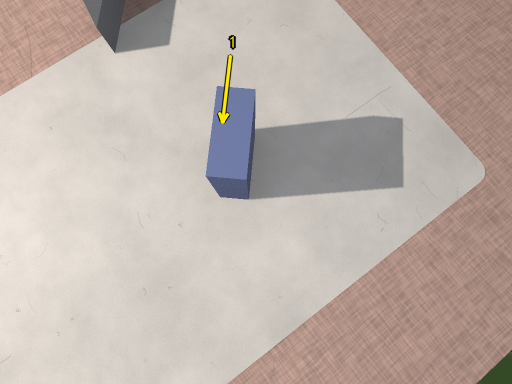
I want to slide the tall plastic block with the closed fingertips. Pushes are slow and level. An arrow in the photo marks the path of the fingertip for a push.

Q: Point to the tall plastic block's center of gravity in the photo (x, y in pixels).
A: [235, 151]
